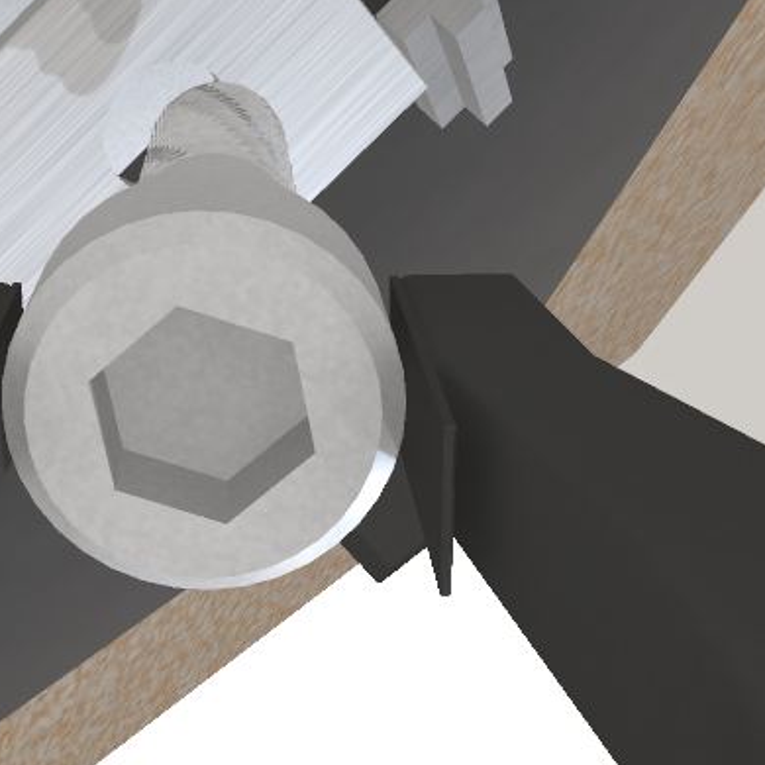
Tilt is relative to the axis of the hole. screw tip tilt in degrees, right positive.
21

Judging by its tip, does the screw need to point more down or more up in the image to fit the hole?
up

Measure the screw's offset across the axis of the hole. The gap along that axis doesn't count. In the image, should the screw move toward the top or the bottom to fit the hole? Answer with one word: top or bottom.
bottom

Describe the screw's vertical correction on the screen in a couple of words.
Move it down

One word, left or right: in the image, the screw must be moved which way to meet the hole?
left

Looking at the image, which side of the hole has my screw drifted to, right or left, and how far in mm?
Right, 3.4 mm
